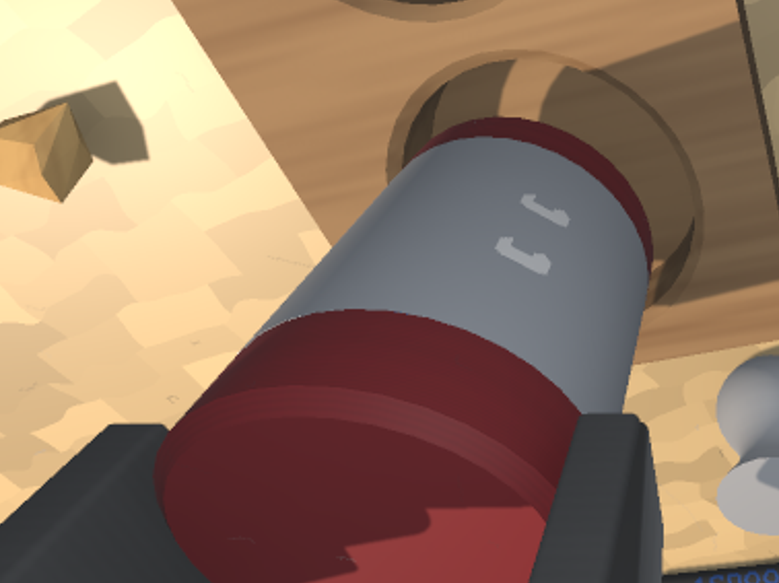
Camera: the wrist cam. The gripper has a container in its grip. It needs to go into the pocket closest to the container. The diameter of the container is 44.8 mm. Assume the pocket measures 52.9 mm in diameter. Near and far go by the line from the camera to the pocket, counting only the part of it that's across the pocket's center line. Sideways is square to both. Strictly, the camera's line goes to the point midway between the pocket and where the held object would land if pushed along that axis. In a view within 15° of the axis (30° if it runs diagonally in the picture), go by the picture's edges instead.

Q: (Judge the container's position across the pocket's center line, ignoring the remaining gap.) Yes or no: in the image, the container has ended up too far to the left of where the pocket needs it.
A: Yes
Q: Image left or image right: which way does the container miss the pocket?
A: Image left
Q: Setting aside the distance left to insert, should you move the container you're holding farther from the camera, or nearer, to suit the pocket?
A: Nearer
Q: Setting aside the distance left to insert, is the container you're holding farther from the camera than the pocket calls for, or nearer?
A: Farther
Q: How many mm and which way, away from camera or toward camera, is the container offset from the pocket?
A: 4 mm away from the camera.
